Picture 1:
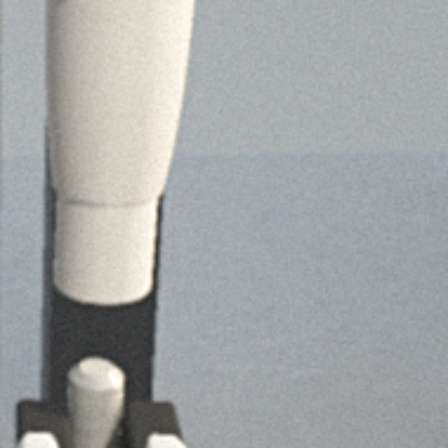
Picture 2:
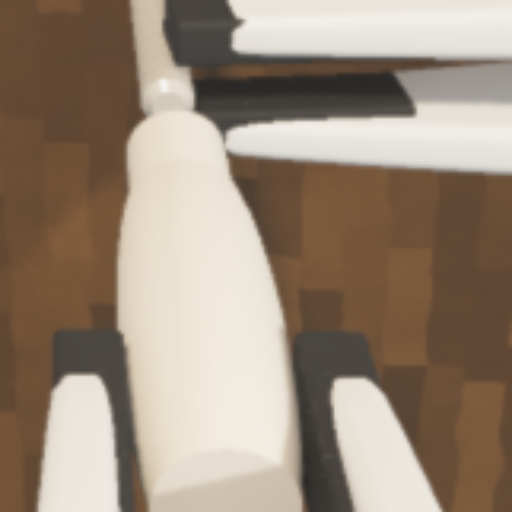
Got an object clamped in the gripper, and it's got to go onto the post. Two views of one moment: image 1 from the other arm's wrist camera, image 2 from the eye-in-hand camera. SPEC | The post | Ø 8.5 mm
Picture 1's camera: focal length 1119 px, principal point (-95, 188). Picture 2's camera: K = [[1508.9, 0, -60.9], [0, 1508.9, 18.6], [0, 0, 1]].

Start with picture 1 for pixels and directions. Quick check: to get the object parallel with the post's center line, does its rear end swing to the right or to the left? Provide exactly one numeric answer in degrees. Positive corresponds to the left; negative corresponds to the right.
0
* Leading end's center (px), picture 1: (101, 283)
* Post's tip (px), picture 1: (96, 367)
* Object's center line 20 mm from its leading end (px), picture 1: (108, 161)
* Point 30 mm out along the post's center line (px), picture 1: (106, 191)
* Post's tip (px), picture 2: (168, 106)
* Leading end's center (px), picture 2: (175, 152)
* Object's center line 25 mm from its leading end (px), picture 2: (188, 242)
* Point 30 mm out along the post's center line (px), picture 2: (182, 205)
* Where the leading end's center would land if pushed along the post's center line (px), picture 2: (168, 106)
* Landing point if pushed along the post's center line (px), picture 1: (96, 367)
